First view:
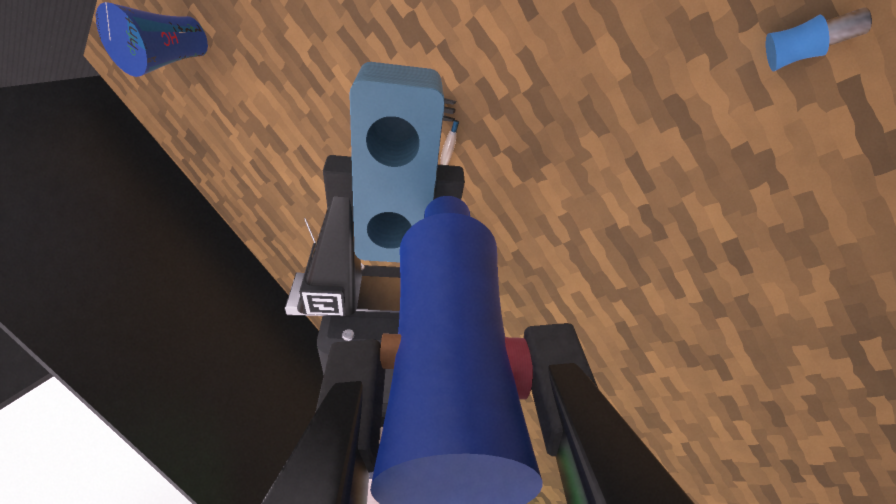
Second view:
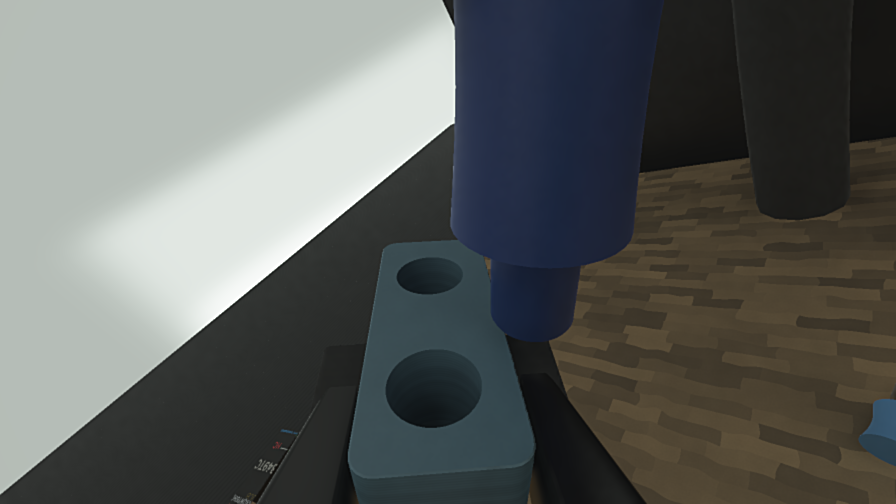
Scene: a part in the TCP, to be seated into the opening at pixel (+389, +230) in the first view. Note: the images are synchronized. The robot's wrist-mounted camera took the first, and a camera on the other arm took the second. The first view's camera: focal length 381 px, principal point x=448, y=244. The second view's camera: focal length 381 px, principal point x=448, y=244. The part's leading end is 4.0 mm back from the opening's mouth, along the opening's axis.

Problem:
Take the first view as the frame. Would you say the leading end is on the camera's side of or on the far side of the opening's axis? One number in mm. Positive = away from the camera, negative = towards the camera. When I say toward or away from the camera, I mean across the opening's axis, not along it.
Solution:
-9.6
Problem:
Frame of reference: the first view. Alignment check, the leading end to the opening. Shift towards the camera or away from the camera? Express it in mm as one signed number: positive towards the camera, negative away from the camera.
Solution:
-9.6
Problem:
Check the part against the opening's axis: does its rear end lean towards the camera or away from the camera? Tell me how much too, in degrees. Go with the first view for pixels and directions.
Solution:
away, 1.0 deg
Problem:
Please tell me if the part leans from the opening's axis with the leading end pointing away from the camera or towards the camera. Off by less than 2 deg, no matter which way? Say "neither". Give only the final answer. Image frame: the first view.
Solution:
neither
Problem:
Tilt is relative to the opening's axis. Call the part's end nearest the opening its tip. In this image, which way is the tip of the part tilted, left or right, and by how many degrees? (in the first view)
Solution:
Right, 1.9 degrees
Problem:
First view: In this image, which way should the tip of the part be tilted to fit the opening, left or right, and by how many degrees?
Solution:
Left, 1.9 degrees
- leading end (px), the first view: x=447, y=214
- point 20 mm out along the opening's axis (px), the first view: x=385, y=270
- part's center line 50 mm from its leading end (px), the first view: x=451, y=344
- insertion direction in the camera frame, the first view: [-0.06, -0.61, 0.79]
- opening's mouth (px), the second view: x=433, y=384
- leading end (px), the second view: x=530, y=314
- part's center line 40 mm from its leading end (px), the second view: x=548, y=73
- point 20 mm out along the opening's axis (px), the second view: x=427, y=280
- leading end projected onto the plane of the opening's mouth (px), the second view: x=529, y=330
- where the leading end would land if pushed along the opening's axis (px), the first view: x=446, y=207
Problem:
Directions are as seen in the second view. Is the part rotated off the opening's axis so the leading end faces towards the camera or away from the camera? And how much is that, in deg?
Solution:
away, 1.4 deg
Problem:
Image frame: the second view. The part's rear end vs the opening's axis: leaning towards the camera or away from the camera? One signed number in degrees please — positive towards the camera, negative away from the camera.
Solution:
1.4
